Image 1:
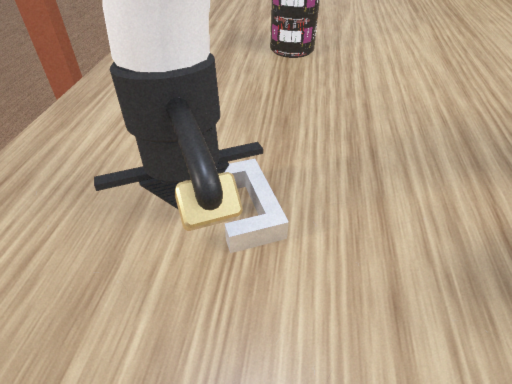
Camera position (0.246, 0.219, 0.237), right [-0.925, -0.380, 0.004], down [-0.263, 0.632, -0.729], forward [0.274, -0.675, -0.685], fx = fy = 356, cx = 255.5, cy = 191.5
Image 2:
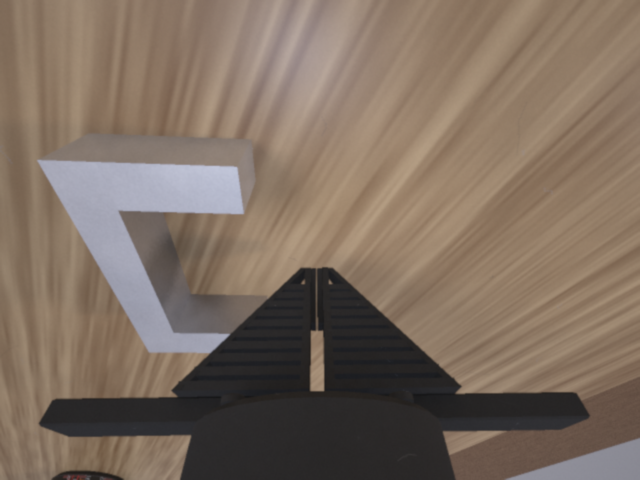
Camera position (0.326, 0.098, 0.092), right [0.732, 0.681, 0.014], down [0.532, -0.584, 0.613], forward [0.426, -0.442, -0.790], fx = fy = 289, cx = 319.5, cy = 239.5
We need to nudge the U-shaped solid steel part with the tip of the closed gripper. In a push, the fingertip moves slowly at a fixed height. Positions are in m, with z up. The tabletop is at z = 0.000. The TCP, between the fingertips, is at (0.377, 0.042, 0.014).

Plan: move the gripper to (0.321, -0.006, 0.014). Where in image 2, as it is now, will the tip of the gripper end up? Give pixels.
(113, 267)

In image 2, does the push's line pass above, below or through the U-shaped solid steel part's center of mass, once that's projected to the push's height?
Through it

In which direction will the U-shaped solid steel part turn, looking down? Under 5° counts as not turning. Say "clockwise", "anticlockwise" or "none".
none

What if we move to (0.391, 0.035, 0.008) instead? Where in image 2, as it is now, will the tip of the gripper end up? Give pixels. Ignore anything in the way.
(327, 287)

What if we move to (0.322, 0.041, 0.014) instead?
(174, 182)
